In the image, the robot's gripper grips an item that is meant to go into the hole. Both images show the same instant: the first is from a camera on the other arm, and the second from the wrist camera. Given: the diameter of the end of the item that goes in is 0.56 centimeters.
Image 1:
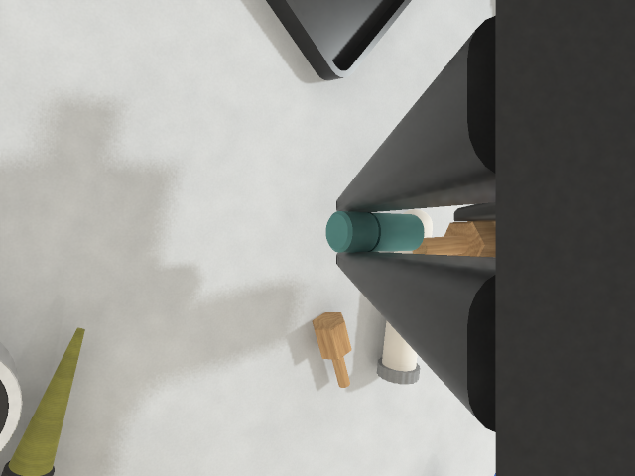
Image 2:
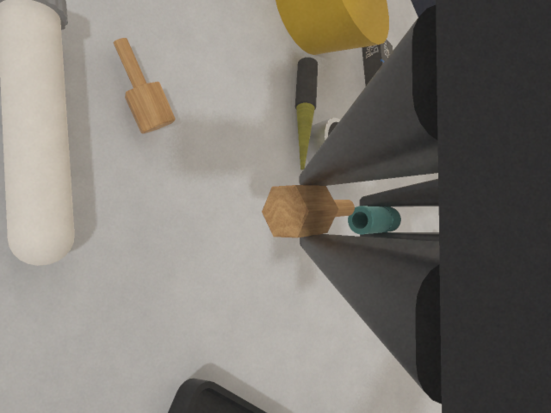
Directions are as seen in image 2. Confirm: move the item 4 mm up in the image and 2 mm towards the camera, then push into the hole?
No. That move goes the wrong way. Tilt the item's rear end 2° up in the image, pivoting on its tip. Move the item 4 mm down in the image and 2 mm towards the camera. Then slide it straight in.
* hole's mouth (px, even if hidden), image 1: [411, 232]
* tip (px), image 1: [419, 248]
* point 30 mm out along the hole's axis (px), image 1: [476, 233]
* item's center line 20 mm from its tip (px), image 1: [462, 244]
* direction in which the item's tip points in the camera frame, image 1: [-0.80, 0.04, -0.60]
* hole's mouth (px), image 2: [359, 220]
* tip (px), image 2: [347, 207]
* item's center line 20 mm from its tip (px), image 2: [314, 209]
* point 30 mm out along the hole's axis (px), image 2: [312, 221]
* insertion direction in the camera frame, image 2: [0.62, 0.01, 0.78]
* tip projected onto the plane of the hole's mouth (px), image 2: [354, 207]
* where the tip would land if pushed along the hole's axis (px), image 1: [405, 248]
